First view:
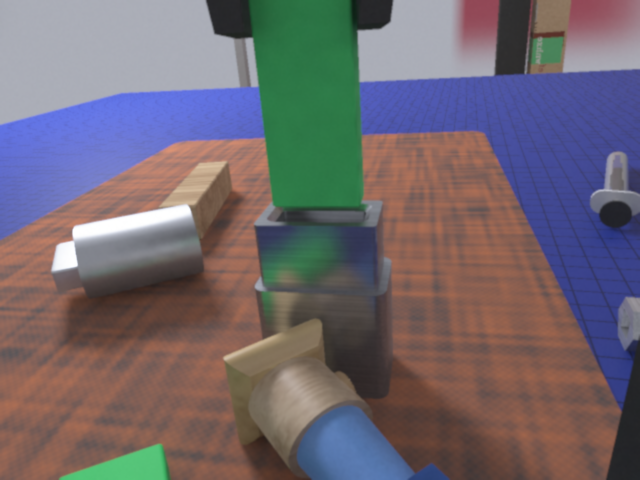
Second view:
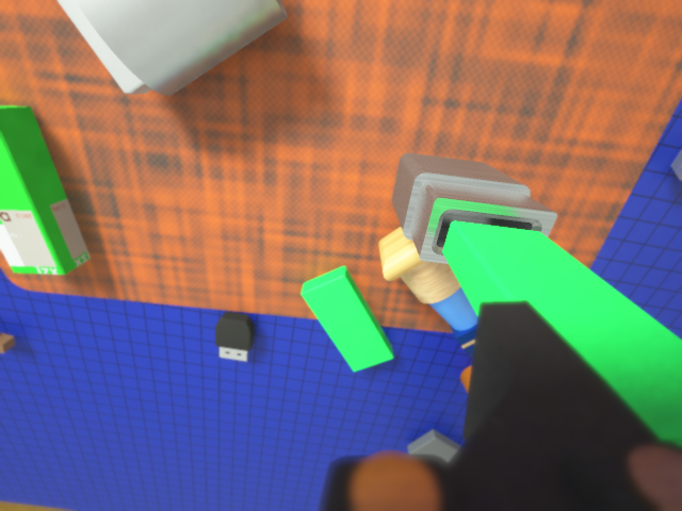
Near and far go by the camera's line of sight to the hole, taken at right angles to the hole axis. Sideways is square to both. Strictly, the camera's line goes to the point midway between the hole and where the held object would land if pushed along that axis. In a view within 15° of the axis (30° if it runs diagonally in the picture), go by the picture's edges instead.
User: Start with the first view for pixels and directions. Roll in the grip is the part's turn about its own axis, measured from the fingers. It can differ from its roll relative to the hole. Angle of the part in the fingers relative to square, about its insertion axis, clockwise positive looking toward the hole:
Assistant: +10.2°
